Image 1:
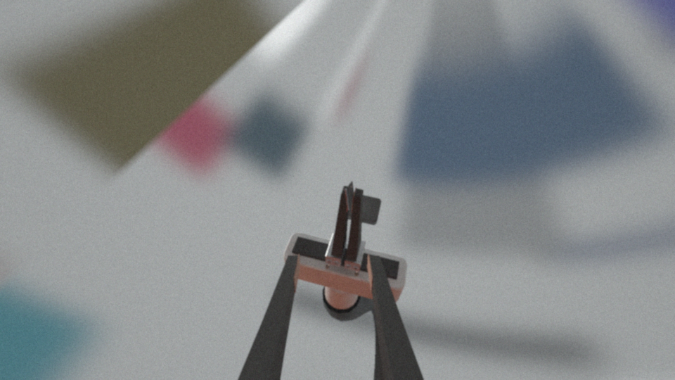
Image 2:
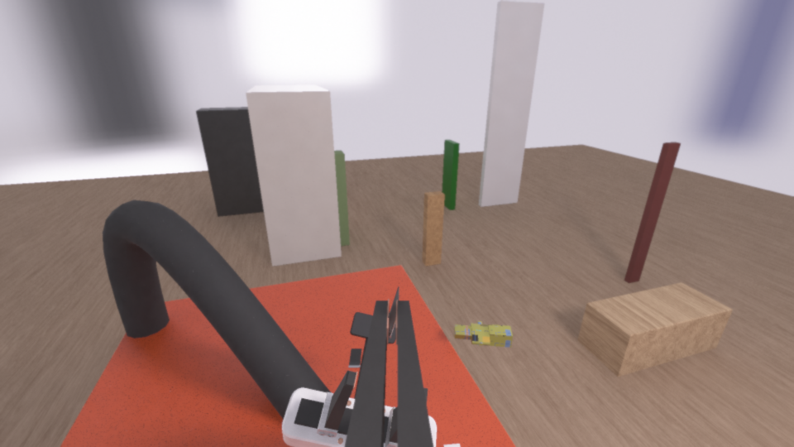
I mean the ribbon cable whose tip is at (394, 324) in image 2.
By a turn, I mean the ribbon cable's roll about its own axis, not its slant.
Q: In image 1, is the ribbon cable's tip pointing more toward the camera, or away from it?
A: Toward
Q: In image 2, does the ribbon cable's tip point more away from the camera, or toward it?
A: Away
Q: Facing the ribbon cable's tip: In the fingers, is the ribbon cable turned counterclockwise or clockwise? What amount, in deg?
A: Counterclockwise, 18 degrees
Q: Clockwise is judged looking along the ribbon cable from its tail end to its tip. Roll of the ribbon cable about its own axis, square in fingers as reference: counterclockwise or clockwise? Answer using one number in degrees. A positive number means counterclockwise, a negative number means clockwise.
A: -18
